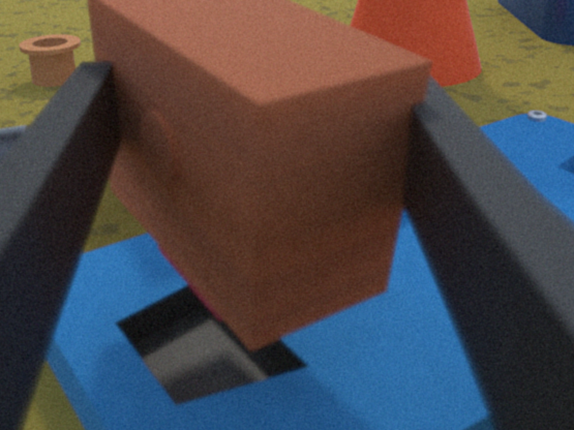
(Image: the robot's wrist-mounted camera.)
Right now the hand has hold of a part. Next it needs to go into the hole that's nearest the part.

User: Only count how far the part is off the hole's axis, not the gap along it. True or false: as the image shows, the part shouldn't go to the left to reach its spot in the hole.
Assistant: False
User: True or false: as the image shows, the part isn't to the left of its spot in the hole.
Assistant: True
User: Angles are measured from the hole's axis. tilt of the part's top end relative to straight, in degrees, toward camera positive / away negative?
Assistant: +4°
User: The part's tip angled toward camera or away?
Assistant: away
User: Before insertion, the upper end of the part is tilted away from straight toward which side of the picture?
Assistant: Right
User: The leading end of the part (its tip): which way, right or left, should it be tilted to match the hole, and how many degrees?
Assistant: Right, 2°
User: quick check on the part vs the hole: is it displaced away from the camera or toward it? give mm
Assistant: away from the camera, 2.9 mm
